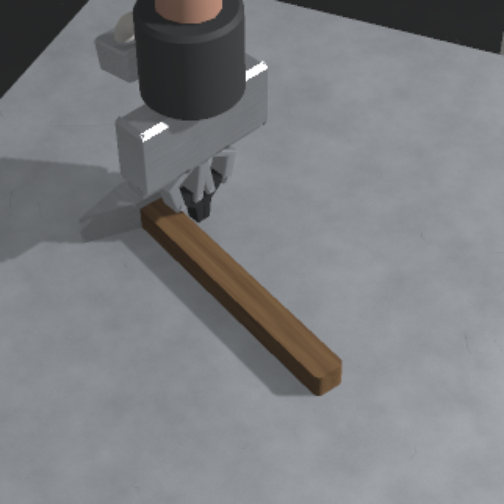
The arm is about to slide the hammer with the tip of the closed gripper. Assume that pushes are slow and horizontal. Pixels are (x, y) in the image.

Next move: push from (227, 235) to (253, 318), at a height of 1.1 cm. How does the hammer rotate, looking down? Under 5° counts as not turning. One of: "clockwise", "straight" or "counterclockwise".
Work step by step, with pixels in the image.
In the image, it goes mostly down.
The center of mass is at (157, 207).
The push's line passes right of the center of mass.
Pushing down, right of the center of mass, turns it clockwise.
Answer: clockwise
